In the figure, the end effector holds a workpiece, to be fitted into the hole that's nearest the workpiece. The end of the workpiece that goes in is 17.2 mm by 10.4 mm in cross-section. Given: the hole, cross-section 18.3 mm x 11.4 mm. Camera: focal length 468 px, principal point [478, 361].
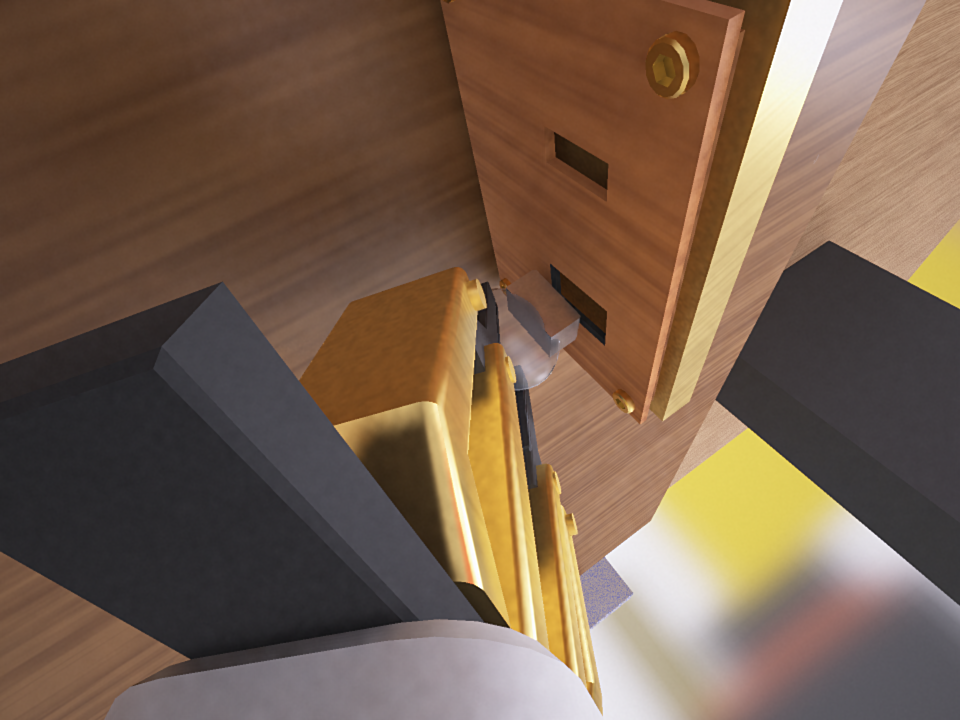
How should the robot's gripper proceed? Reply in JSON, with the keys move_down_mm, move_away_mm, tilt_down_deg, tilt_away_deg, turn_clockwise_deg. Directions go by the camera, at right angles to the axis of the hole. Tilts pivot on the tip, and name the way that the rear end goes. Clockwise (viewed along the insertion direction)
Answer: {"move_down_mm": 3.0, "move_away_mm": -3.8, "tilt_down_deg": -1, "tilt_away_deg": -1, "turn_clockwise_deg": -10}
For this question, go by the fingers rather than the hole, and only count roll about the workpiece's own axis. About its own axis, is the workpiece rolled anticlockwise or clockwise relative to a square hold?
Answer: Clockwise
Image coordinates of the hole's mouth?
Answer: [577, 304]
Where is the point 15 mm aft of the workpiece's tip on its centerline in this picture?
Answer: [507, 336]
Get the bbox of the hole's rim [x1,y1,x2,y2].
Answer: [552, 267, 604, 342]
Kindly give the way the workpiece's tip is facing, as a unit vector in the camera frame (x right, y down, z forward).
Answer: [0.82, -0.55, 0.16]
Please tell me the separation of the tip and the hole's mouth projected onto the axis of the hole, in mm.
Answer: 2.6 mm
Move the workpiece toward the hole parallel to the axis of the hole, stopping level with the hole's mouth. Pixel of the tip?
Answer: [565, 297]
